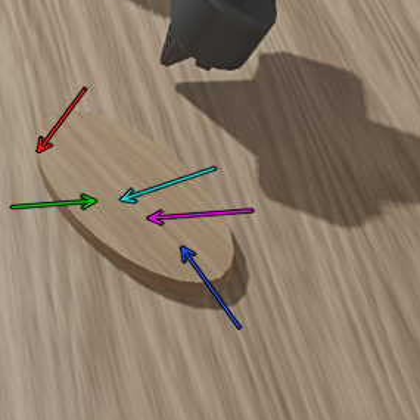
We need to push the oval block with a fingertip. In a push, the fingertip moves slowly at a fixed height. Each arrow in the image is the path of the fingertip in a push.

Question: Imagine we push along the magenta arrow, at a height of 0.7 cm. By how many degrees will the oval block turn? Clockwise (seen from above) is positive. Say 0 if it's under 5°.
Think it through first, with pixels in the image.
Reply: The push goes from (251, 210) to (149, 218).
In the image, it goes mostly left.
The center of mass is at (130, 197).
The push's line passes below the center of mass.
Pushing left, below the center of mass, turns it clockwise.
Answer: 16
